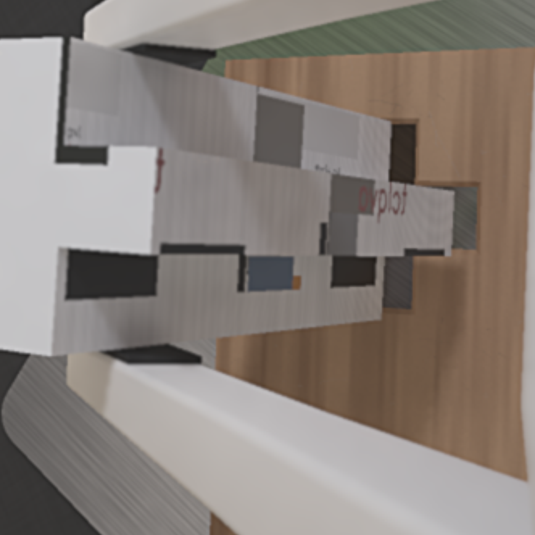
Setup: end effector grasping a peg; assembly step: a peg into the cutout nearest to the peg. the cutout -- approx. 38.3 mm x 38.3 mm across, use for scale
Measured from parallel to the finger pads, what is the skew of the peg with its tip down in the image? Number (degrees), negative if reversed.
1

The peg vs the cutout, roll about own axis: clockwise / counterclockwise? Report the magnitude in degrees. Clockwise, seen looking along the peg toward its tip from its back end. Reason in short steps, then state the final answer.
Across its tip, its midline runs from (351, 316) to (361, 121)
Matched to the cutout, that would run from (353, 316) to (359, 121)
So it's rolled about 1° clockwise
Answer: 1 degree clockwise

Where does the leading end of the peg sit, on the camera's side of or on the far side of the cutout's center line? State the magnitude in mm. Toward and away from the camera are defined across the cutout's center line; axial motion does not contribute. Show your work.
Tip at (356, 218), cutout at (383, 215)
Gap along the axis ≈ 19.8 mm
Pushed straight in, it lands at (392, 220)
Its miss has a component of 9.7 px towards the camera
Scale that way ≈ 4.63 px/mm
Offset = 9.7 / 4.63 = 2.1 mm
Answer: 2.1 mm to the camera's side

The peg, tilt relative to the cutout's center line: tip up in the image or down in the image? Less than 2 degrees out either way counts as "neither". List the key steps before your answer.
Tip at (356, 218)
50 mm back along its center line: (233, 209)
If it were straight, that would be at (236, 213)
The difference has a component of 3.9 px up in the image
At about 6.33 px/mm, that's 3.9 / 6.33 = 0.6 mm
Its back end leans asin(0.6 / 50) = 1° that way, so its tip points down in the image
Answer: neither

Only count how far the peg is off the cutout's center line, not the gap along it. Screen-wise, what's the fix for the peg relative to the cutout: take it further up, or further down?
Take it further up on the screen.

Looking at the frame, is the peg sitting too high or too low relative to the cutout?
Too low

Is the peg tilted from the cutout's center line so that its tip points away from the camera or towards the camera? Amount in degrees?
1 degree towards
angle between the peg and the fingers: 53 degrees
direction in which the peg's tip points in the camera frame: [0.55, 0.07, 0.83]
